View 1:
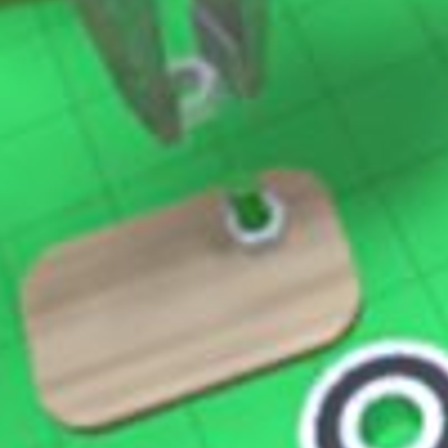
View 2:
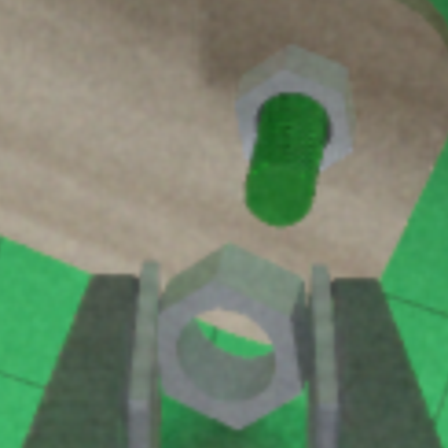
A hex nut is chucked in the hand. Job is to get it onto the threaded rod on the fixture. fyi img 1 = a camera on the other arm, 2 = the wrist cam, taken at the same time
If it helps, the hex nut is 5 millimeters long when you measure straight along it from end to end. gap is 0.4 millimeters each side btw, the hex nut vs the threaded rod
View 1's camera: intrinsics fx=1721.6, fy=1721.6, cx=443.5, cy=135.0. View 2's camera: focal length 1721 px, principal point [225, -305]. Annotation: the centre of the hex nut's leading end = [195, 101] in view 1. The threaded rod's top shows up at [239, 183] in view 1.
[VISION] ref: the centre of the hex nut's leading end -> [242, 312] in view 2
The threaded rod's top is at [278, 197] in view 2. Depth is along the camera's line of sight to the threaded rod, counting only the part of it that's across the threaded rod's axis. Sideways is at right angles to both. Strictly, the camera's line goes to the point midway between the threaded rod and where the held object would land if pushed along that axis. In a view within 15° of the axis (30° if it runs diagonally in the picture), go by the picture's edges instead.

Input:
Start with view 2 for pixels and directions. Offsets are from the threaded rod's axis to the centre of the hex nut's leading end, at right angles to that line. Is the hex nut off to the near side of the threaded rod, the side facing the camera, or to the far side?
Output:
near

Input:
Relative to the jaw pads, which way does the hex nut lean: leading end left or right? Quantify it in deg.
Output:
Right, 12°

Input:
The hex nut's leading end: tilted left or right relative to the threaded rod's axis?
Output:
Right

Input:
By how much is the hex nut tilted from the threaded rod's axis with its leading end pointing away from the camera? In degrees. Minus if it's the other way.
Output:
2
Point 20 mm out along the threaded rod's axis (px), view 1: [209, 116]
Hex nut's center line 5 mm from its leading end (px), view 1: [184, 83]
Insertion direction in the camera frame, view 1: [0.15, 0.57, 0.81]
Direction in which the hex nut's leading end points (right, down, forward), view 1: [0.24, 0.55, 0.80]
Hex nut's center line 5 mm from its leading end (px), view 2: [226, 355]
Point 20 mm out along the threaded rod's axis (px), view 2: [243, 356]
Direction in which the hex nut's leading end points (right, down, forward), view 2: [0.22, -0.23, 0.95]
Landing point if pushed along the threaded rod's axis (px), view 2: [277, 154]
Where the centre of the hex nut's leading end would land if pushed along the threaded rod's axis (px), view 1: [227, 170]

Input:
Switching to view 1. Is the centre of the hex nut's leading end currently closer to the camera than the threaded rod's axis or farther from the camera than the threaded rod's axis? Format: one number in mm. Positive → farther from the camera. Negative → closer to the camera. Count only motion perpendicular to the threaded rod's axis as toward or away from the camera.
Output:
4

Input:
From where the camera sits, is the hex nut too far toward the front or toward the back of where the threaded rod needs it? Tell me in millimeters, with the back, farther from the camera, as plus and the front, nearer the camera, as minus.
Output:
+4 mm
